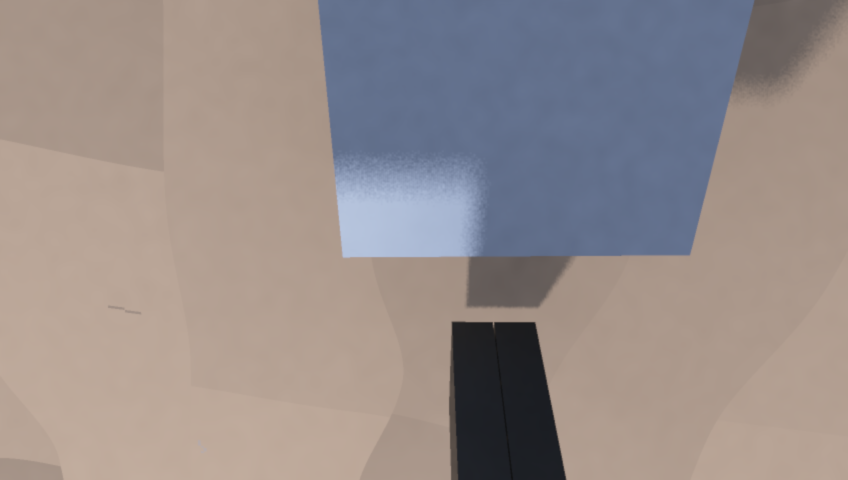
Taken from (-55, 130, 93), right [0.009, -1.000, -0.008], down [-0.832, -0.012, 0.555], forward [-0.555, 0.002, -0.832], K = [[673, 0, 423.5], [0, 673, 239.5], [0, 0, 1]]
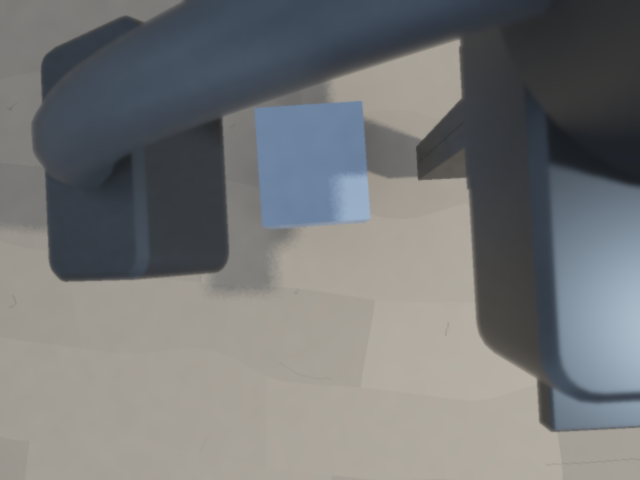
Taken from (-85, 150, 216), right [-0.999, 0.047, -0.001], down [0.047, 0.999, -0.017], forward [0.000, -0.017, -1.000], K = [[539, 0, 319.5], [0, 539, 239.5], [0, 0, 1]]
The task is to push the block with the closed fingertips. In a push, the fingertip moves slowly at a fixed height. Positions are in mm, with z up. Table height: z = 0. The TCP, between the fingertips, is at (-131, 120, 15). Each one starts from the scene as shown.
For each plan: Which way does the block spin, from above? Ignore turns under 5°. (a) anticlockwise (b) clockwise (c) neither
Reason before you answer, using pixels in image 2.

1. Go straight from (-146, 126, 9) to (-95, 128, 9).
Center of mass: (312, 169)
Path: (478, 180) to (344, 190)
Looking along the push, its line passes 8 mm left of the center of mass.
Pushing on the left turns it clockwise.
Answer: b

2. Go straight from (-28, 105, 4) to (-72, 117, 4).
Center of mass: (312, 169)
Path: (172, 142) to (284, 167)
The line of the push goes through the center of mass.
That leaves almost no lever to turn it.
Answer: c

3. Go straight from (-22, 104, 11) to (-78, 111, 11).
Center of mass: (312, 169)
Path: (152, 136) to (299, 148)
Looking along the push, its line passes 8 mm left of the center of mass.
Pushing on the left turns it clockwise.
Answer: b
